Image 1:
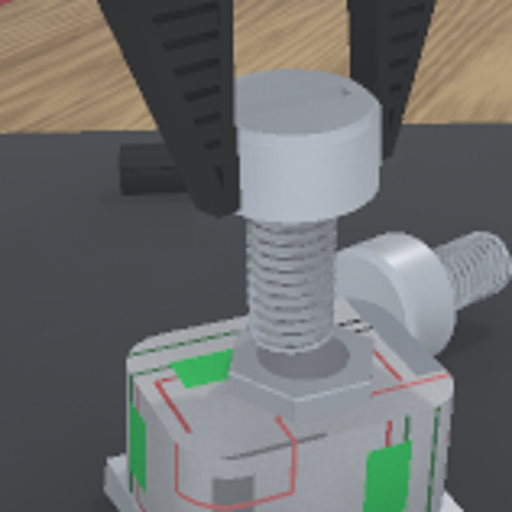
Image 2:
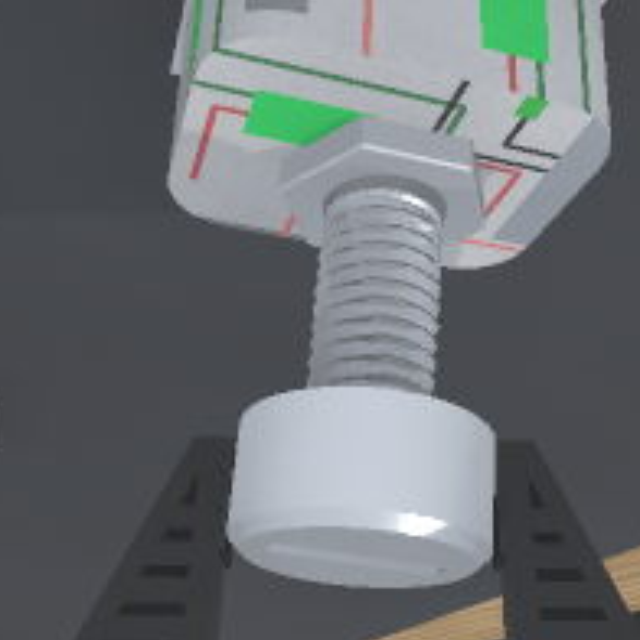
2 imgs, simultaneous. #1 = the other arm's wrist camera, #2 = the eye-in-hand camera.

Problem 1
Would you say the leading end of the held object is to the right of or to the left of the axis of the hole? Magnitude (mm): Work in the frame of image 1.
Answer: left, 2.3 mm
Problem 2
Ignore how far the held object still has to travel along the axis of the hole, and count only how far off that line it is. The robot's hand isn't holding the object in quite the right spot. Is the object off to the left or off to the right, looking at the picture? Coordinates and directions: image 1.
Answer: It's off to the left.
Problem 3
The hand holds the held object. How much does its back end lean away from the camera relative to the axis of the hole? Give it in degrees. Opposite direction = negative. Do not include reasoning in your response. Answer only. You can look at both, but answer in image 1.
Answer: -1
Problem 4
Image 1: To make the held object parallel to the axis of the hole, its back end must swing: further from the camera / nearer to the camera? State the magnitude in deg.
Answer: further, 1°
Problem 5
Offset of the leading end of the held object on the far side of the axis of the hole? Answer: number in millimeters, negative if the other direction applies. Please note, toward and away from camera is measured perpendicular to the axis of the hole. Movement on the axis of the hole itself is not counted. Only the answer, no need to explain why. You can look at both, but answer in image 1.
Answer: 2.1
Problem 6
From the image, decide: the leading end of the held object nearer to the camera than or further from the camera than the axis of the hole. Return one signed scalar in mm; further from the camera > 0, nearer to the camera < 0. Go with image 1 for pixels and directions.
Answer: 2.1
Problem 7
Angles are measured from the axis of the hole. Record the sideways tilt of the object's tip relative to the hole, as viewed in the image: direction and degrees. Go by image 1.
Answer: Right, 2°
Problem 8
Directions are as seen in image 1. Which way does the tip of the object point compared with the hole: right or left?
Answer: Right
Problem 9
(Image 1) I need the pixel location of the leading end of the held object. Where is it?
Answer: (291, 331)
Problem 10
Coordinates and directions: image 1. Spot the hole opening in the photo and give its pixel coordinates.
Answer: (303, 354)
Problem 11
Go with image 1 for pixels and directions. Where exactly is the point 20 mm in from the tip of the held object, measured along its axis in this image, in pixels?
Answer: (291, 234)
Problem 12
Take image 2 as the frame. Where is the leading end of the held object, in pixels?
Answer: (383, 220)
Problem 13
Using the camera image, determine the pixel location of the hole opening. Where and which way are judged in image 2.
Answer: (384, 210)
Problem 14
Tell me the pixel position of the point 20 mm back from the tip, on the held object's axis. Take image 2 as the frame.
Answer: (373, 357)
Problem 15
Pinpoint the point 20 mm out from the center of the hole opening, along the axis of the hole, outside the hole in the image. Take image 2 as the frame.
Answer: (381, 344)
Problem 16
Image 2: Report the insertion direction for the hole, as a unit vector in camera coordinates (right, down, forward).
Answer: [0.03, -0.93, 0.37]
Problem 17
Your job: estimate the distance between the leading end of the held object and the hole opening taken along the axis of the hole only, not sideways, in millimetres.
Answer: 3.4 mm
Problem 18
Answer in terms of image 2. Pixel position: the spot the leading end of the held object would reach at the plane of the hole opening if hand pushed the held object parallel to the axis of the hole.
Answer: (383, 197)
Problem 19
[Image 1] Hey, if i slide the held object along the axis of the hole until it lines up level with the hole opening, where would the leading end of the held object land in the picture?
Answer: (290, 347)
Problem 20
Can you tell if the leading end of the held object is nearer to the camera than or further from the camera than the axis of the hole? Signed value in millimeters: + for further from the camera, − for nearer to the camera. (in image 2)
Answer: -3.1
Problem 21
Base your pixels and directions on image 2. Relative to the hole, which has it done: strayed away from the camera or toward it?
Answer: toward
